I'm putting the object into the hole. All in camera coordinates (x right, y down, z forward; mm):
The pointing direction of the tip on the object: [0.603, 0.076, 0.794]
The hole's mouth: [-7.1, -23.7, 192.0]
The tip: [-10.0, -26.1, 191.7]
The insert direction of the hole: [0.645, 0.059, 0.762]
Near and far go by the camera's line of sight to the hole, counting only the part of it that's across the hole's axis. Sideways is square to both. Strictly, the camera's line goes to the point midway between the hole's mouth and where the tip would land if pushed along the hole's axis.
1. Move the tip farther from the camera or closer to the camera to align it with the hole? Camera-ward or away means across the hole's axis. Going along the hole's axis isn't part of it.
closer
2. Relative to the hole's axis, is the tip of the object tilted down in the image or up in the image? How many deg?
down, 1.7 deg
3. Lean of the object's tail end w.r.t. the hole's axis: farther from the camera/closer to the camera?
closer
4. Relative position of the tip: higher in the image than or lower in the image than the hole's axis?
higher
